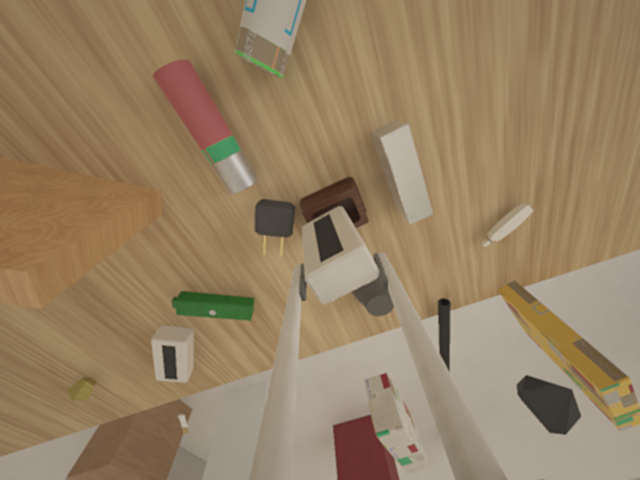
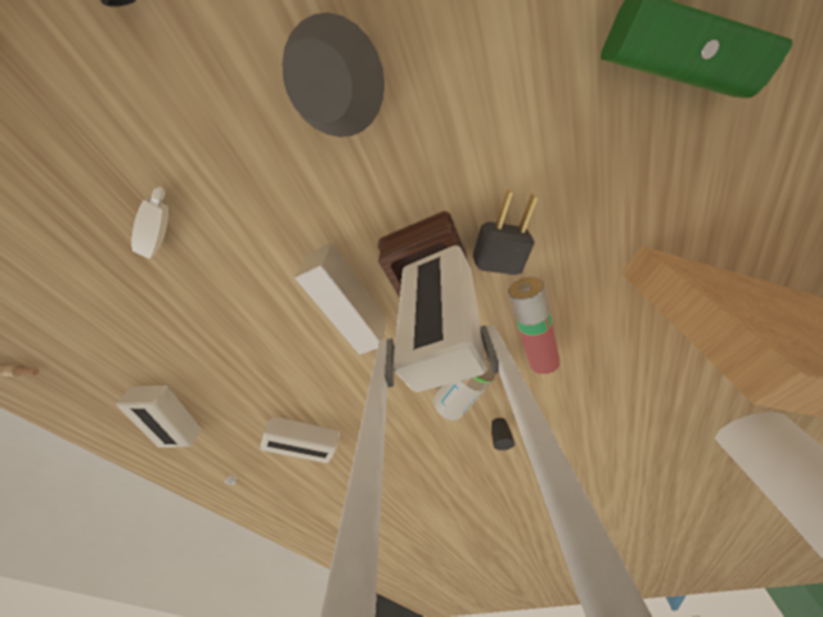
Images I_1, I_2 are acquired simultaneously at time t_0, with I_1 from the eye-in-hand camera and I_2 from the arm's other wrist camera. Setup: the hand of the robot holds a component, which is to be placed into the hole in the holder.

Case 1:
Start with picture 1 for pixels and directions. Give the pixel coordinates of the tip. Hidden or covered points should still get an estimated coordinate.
[327, 227]
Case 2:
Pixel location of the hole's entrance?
[336, 217]
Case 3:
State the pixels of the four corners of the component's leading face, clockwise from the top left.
[303, 227], [340, 206], [350, 226], [315, 245]
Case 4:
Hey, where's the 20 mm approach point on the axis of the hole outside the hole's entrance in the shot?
[339, 230]
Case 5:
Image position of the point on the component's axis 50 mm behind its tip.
[339, 264]
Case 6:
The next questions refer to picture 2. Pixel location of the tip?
[437, 269]
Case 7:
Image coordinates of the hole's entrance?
[423, 267]
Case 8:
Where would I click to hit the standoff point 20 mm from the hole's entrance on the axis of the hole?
[424, 288]
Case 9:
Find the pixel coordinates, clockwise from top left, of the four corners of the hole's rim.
[388, 263], [444, 240], [457, 271], [404, 291]
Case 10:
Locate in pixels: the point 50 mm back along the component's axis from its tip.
[439, 345]
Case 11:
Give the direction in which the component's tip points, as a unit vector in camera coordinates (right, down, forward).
[0.03, -0.68, 0.73]
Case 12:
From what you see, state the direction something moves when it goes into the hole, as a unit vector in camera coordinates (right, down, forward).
[-0.01, -0.62, 0.79]
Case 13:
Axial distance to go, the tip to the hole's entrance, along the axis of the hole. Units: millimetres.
8 mm
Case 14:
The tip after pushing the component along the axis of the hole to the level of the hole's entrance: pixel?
[436, 262]
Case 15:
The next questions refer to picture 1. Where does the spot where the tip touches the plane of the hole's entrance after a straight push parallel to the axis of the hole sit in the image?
[326, 222]
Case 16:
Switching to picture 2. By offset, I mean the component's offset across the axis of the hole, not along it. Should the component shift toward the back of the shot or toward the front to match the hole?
Toward the back
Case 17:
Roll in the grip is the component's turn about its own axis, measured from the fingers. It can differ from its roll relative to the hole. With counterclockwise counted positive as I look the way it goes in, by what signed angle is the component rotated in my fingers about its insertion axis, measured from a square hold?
20°
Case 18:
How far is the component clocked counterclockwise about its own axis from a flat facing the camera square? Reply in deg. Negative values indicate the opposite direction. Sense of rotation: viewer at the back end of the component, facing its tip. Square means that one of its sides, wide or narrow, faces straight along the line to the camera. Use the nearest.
+24
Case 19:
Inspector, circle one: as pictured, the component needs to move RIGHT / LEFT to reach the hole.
Left
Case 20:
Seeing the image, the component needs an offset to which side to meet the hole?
The left
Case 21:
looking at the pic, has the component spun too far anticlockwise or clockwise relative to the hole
anticlockwise
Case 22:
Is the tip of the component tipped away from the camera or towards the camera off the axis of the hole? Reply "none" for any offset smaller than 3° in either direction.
Towards
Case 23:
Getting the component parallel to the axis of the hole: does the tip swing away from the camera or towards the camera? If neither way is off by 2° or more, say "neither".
Away
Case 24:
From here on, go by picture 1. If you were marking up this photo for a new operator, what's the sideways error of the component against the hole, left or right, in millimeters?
Left, 7 mm
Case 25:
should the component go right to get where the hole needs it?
yes
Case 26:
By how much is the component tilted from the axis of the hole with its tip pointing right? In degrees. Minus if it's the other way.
-3
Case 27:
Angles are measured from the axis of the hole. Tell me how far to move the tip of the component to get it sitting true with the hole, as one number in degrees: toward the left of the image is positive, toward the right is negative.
-3°
